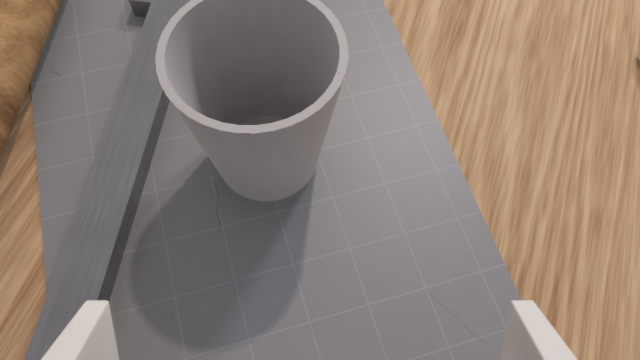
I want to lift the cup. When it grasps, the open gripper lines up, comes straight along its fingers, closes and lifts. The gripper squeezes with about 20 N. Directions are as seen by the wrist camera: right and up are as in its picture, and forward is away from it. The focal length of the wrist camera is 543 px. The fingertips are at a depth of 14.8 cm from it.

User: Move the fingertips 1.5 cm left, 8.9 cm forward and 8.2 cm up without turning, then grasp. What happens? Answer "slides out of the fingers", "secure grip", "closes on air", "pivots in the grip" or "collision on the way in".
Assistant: secure grip

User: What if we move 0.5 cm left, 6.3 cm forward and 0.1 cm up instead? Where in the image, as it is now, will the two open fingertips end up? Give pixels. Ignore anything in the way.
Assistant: [163, 286] and [435, 286]
